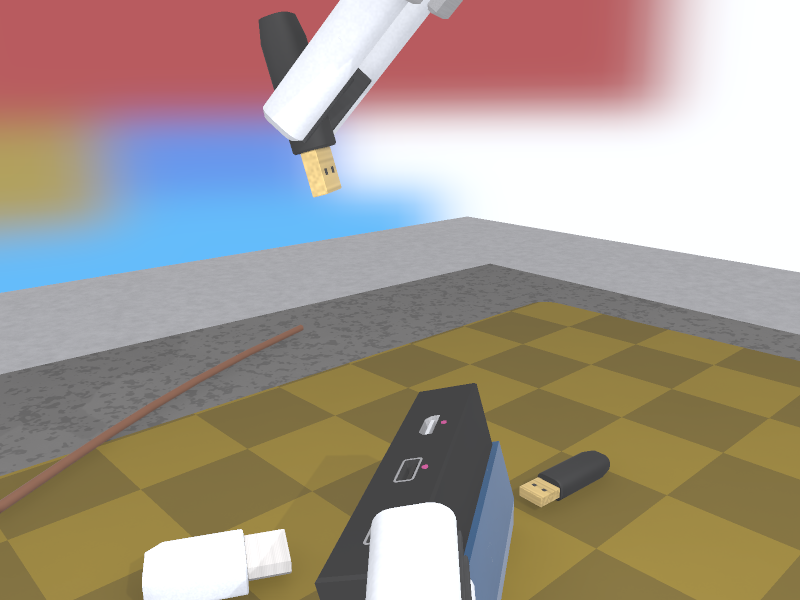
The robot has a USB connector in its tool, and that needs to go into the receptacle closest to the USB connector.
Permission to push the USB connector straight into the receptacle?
Yes. It's lined up and straight, so guide it straight in.
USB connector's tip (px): x=327, y=192
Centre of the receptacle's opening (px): x=408, y=469
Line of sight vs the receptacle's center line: 65°
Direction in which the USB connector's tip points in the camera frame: [0.26, 0.94, 0.21]
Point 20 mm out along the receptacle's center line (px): x=390, y=408
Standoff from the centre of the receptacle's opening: 85.2 mm
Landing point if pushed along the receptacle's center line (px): x=408, y=469
